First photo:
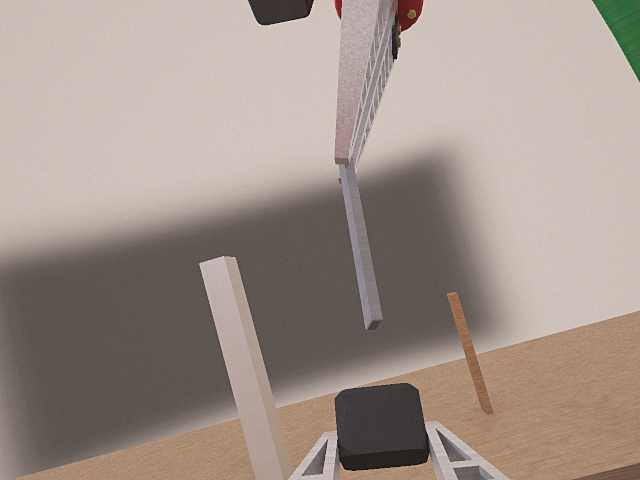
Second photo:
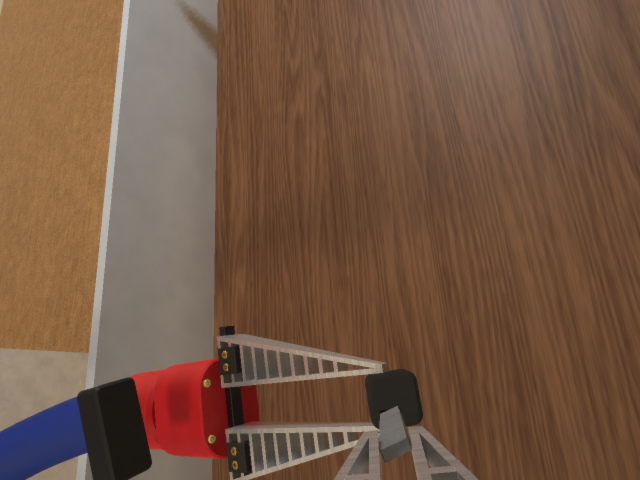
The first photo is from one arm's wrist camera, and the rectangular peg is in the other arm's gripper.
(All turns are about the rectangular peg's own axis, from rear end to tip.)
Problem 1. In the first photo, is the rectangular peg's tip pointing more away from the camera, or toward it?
Toward
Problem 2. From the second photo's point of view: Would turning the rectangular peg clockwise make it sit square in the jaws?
Yes
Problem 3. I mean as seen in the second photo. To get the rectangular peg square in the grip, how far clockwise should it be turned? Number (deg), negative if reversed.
18
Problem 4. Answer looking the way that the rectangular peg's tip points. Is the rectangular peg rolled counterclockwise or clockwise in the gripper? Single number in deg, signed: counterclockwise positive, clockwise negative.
18
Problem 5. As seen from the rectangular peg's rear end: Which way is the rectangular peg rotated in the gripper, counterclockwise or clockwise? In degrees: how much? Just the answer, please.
Counterclockwise, 18°
